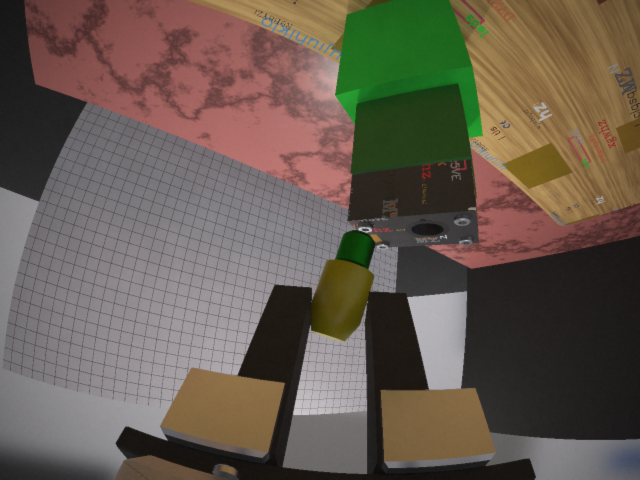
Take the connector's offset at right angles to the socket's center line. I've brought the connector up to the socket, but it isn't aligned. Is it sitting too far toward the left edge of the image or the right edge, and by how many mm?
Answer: The left edge, 26 mm
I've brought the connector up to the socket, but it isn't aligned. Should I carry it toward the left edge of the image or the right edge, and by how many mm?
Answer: The right edge, 26 mm
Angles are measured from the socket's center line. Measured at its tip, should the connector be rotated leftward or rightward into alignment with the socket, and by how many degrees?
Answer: Leftward, 11°
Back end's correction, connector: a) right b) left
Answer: a
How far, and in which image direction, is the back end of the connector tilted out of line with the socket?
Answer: 11° to the left
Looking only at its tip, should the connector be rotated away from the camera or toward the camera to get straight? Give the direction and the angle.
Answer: Toward the camera, 4°
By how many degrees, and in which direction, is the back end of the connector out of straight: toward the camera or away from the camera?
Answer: 4°, toward the camera
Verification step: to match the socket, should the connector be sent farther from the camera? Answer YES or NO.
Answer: YES
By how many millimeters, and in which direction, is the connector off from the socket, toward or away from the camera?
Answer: 8 mm toward the camera
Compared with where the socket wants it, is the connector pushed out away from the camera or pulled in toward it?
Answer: Pulled in
